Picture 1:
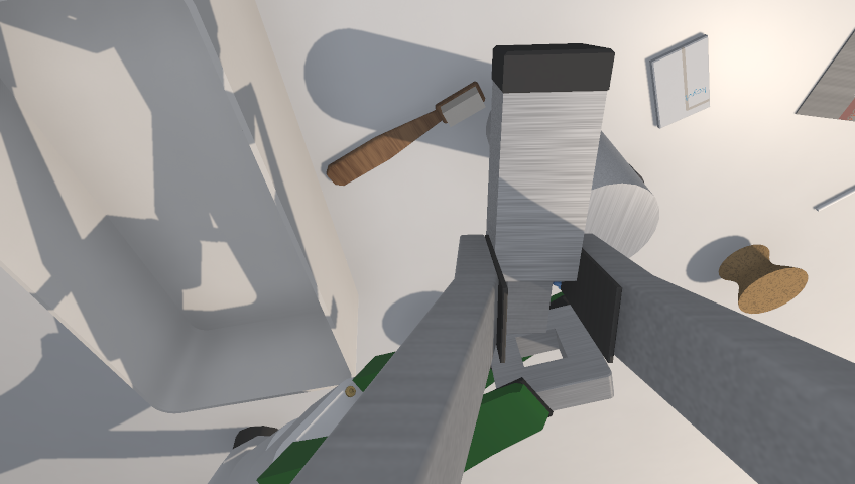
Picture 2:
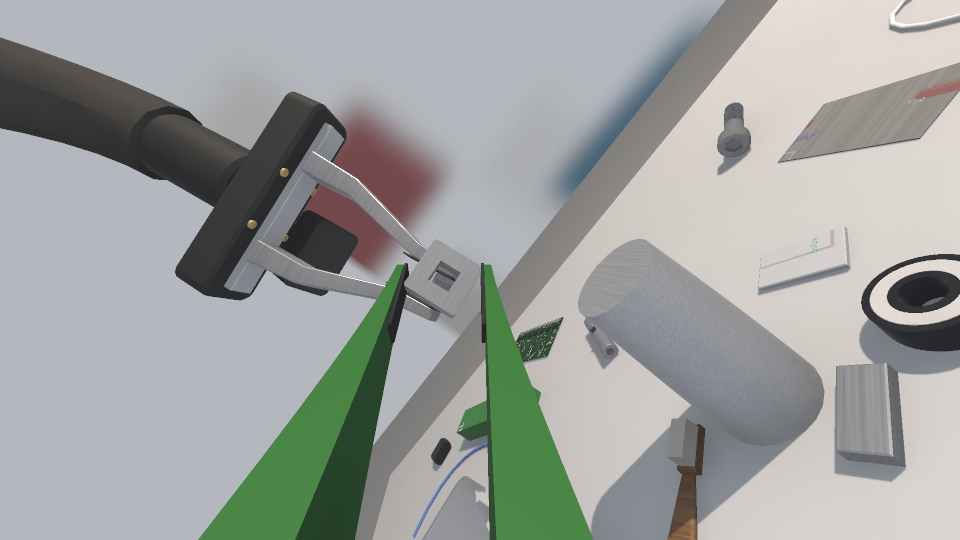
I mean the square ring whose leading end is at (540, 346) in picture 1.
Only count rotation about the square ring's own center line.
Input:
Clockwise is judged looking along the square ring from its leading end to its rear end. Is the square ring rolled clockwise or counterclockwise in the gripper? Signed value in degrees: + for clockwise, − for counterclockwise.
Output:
-30

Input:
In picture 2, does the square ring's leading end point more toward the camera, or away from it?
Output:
Away

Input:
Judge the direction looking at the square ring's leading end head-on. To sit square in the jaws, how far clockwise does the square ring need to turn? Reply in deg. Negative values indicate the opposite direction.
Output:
+30
